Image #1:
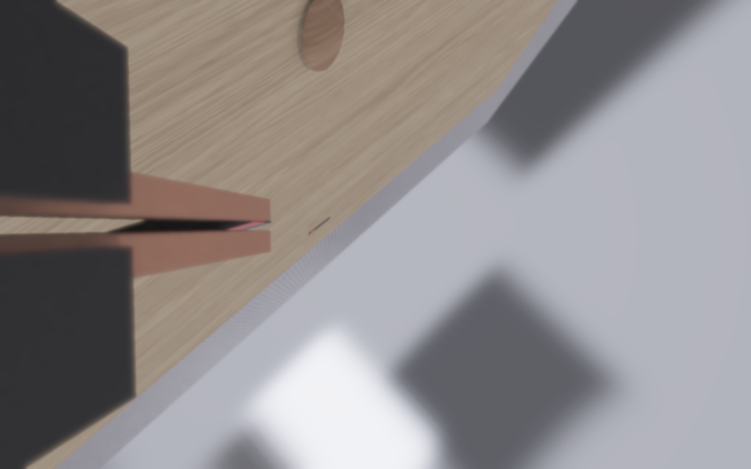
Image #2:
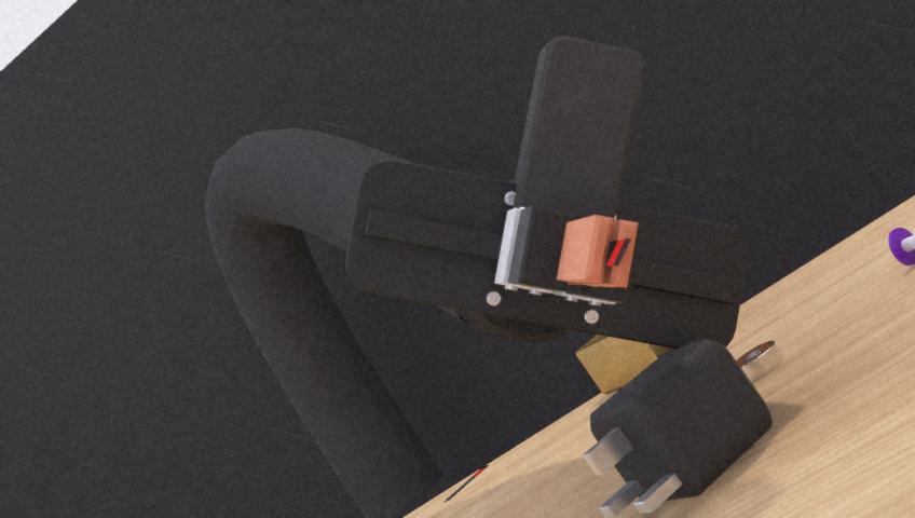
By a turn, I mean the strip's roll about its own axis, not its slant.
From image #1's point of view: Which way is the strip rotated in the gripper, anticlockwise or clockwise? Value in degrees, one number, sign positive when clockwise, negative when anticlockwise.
-15
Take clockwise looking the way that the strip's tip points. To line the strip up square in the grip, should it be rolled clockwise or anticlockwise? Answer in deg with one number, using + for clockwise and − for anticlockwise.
15
